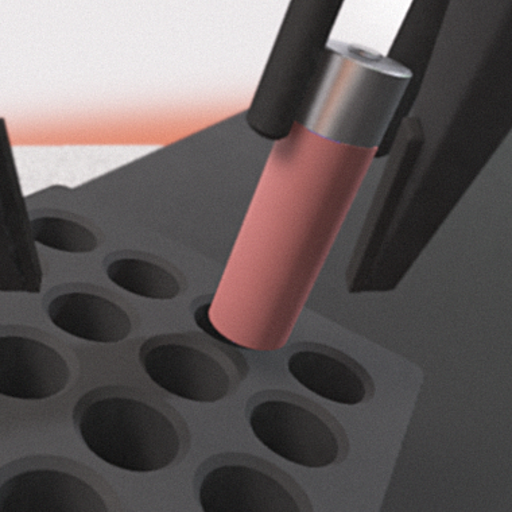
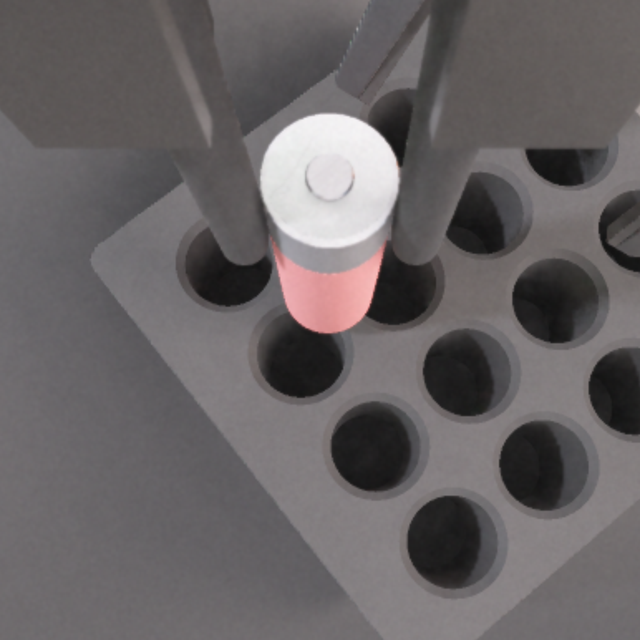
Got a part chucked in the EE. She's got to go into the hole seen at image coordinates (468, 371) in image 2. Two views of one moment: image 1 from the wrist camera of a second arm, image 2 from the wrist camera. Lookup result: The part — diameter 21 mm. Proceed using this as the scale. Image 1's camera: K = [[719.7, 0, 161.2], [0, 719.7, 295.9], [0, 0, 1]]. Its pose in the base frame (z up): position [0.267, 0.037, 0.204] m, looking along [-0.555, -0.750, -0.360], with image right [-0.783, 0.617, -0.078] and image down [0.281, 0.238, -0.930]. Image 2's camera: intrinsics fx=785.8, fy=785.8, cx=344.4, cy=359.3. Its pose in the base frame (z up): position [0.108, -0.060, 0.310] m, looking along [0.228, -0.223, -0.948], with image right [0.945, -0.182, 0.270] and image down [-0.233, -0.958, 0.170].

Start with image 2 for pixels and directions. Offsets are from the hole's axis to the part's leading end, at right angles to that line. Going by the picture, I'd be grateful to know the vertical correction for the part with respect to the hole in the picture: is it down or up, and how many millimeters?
Down, 18 mm
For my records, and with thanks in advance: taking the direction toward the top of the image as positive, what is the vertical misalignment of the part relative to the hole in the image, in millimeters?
+18 mm
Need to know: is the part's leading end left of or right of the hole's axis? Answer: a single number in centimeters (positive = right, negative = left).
-3.5
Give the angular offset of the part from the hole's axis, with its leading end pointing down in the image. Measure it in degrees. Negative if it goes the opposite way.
0
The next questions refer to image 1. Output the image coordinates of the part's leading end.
(247, 325)
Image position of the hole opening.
(91, 310)
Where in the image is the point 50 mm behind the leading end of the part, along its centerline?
(325, 144)
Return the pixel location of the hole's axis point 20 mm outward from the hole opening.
(111, 244)
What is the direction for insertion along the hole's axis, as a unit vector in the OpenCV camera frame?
[-0.28, 0.82, 0.51]
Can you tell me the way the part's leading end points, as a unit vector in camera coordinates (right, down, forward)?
[-0.28, 0.82, 0.51]
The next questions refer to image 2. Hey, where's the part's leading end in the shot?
(328, 289)
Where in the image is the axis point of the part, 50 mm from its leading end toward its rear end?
(329, 221)
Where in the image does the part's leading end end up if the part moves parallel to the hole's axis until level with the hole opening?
(327, 298)
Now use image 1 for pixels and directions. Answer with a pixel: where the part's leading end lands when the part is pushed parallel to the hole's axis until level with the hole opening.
(236, 352)
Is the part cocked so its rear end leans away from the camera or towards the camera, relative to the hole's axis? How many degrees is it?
0°
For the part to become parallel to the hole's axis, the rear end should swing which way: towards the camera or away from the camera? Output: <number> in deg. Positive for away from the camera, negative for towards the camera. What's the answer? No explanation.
0
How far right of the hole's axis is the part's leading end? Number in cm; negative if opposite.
3.9
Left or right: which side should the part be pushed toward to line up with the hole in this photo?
left
